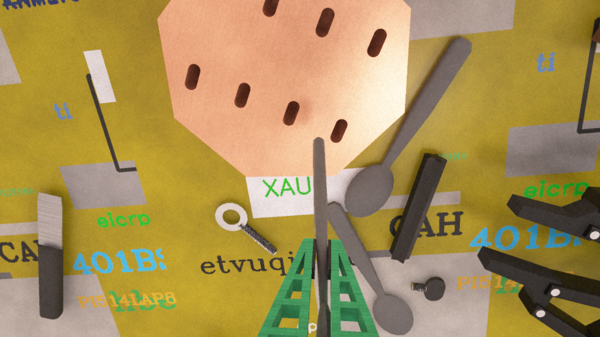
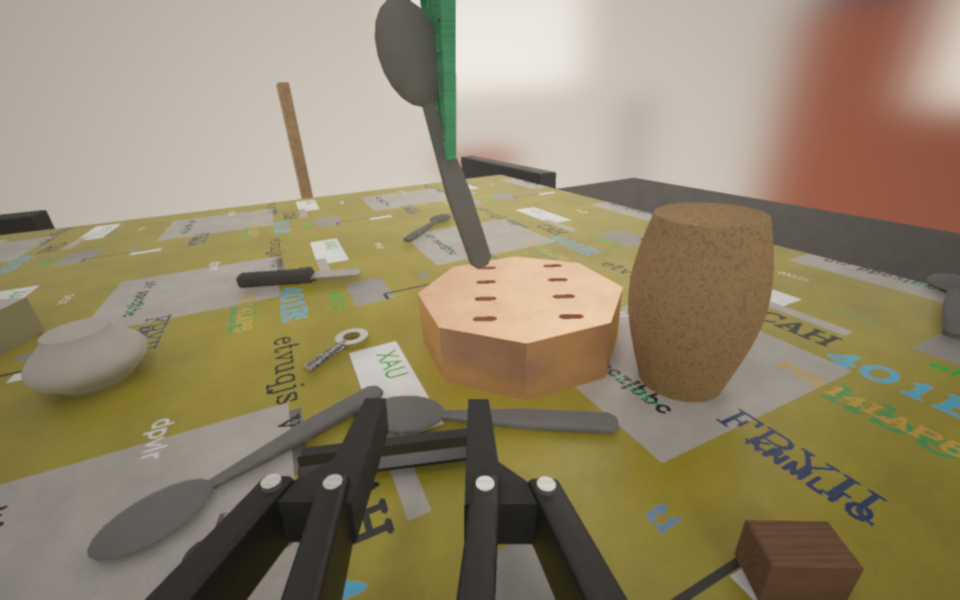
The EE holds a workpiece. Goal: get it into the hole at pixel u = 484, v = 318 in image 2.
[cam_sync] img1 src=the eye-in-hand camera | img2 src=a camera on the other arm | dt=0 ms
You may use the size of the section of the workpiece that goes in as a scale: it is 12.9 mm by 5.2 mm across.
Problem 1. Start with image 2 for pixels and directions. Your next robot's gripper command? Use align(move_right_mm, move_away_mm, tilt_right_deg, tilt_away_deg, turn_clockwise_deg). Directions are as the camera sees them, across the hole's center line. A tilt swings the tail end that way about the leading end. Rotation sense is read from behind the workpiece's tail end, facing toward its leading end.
align(-0.2, -10.9, 14, 8, 20)

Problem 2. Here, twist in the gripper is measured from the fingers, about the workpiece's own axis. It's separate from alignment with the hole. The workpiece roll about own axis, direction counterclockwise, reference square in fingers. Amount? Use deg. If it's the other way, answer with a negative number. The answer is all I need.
0
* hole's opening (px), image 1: (338, 131)
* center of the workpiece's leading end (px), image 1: (318, 143)
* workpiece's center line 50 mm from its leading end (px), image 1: (321, 222)
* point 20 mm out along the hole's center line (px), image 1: (339, 144)
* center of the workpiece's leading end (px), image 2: (482, 265)
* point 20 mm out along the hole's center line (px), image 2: (483, 286)
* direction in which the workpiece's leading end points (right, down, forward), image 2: [0.29, 0.80, 0.52]
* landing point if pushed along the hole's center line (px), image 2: (484, 310)
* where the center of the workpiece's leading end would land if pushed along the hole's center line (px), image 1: (319, 124)
